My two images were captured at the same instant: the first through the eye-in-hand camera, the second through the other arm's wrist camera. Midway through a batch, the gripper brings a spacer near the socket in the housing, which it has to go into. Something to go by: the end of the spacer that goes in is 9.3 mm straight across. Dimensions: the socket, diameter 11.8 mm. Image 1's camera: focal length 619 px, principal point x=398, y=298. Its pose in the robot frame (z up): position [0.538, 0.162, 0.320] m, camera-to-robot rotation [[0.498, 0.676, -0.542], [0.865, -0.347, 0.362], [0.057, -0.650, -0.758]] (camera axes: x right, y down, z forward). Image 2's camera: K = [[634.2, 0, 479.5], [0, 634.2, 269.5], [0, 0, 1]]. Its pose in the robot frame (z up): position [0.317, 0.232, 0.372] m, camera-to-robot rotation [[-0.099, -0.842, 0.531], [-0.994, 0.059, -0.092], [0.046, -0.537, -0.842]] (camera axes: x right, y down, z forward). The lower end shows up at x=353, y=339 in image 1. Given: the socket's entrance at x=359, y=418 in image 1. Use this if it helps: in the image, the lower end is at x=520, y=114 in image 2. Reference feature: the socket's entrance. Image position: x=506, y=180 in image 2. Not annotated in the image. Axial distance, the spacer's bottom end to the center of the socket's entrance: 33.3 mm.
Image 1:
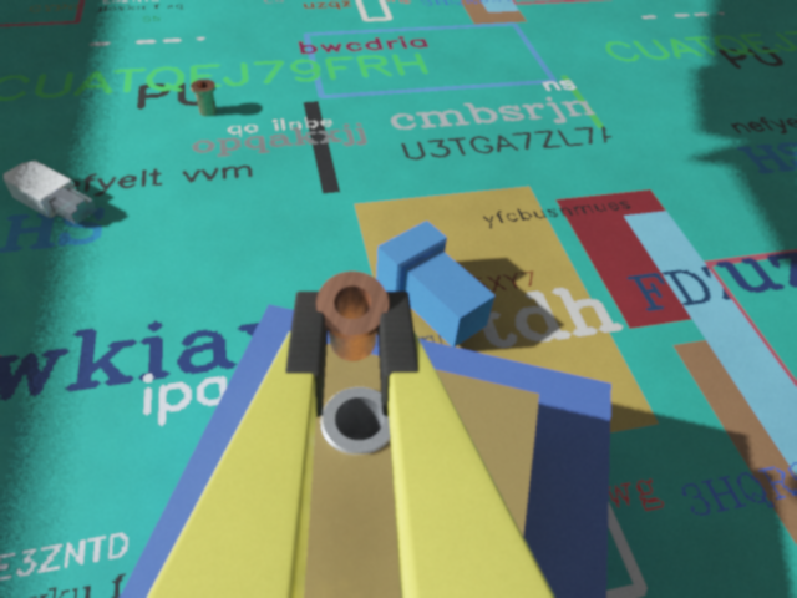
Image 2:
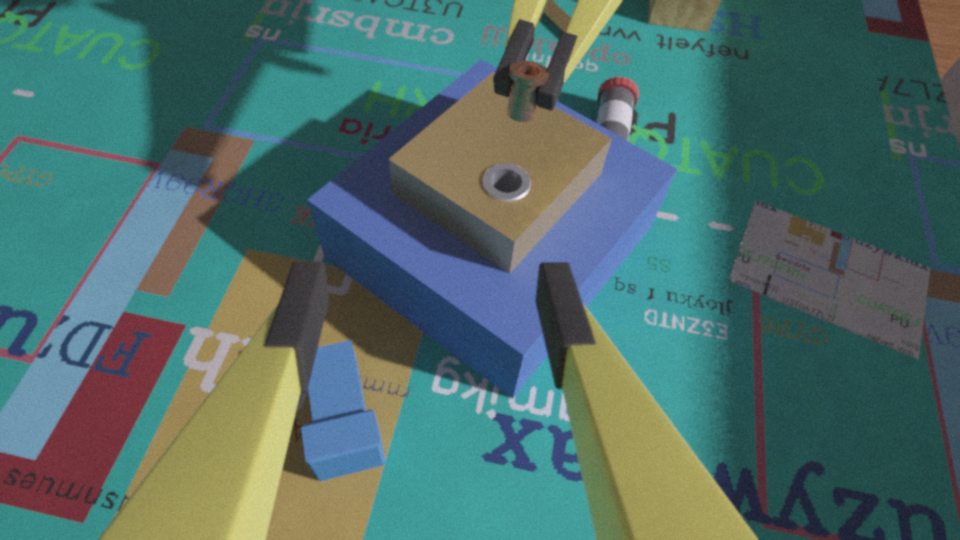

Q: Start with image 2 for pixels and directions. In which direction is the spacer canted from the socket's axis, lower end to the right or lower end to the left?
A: Left
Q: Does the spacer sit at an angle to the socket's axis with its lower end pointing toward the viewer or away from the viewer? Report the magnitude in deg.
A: 13° toward
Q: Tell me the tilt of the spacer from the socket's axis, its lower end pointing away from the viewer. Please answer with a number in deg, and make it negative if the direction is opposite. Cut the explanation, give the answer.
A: -13
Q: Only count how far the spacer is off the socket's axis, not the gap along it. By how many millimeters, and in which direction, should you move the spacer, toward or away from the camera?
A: 1 mm toward the camera
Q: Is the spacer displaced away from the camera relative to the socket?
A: Yes
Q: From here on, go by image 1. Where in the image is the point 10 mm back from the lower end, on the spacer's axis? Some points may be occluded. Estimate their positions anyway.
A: x=352, y=317
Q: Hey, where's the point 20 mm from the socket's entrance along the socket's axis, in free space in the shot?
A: x=360, y=371
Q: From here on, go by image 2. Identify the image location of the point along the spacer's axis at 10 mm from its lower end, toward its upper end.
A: x=525, y=87
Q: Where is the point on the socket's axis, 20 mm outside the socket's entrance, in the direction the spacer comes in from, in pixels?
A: x=511, y=143
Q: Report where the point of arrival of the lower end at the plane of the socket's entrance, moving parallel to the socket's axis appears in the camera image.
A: x=511, y=179
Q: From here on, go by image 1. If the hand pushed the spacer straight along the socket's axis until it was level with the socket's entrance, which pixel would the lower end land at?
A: x=352, y=422
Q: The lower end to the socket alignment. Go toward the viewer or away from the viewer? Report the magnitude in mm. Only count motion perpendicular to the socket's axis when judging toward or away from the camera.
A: 1 mm away
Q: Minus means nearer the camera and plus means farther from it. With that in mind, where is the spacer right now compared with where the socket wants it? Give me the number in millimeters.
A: -1 mm
